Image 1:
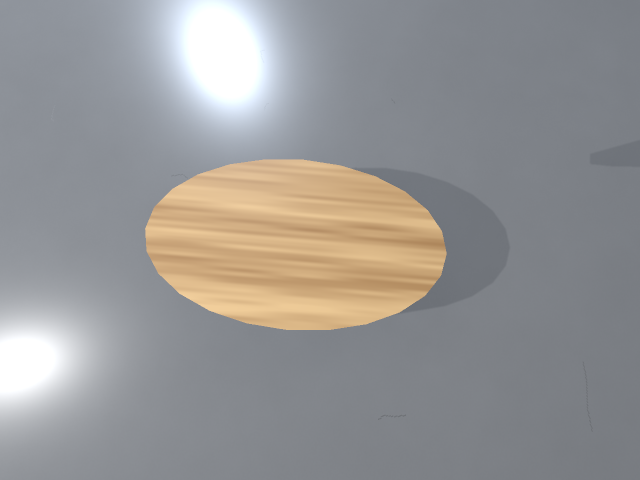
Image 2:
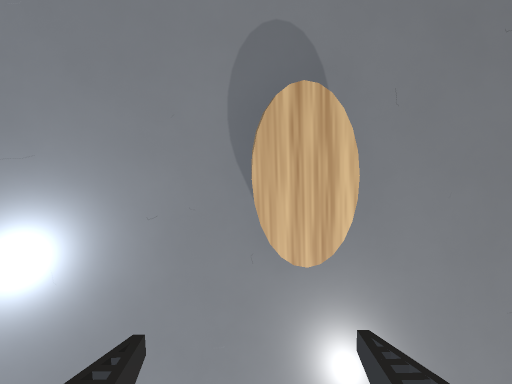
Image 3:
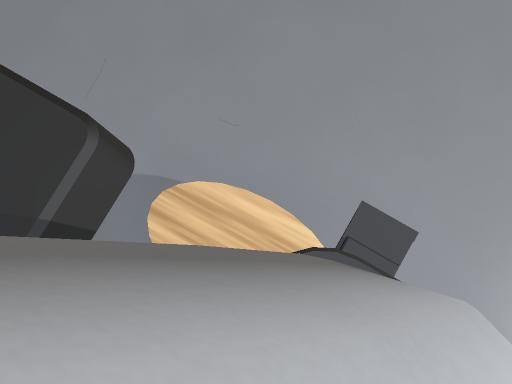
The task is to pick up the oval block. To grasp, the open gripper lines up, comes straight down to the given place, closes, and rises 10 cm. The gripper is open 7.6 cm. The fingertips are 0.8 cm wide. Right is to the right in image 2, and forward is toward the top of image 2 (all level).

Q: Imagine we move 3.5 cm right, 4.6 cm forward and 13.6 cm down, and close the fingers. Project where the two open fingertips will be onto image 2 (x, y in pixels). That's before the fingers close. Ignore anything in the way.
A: (246, 172) and (357, 170)

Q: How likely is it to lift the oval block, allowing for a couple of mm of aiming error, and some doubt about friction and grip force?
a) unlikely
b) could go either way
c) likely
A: c

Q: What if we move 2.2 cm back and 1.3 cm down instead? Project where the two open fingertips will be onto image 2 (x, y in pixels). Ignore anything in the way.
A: (156, 377) and (345, 373)

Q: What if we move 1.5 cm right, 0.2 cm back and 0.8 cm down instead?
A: (191, 335) and (389, 331)

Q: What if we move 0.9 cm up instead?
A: (138, 360) and (364, 355)

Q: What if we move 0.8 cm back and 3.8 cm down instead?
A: (167, 315) and (333, 311)
